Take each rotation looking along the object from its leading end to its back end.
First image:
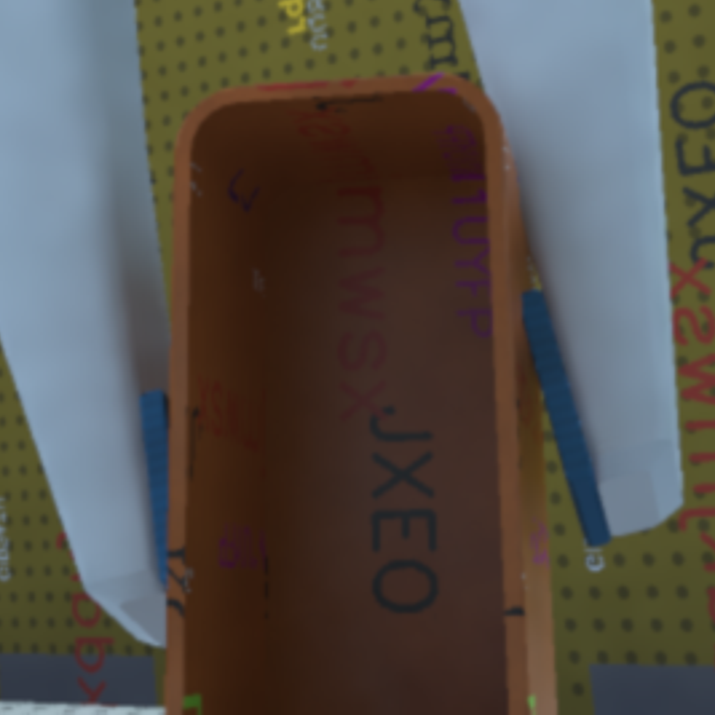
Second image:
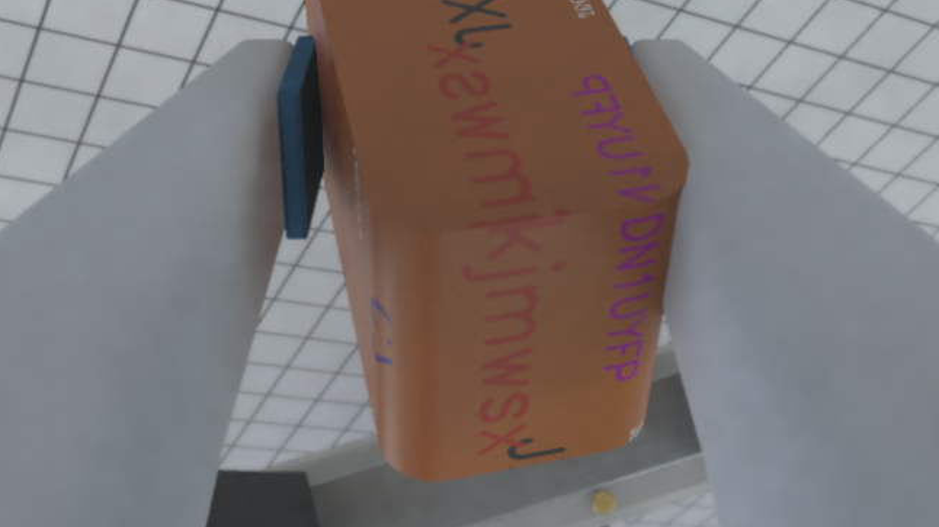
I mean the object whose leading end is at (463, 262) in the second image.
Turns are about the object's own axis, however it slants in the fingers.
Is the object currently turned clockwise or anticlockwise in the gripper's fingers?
clockwise
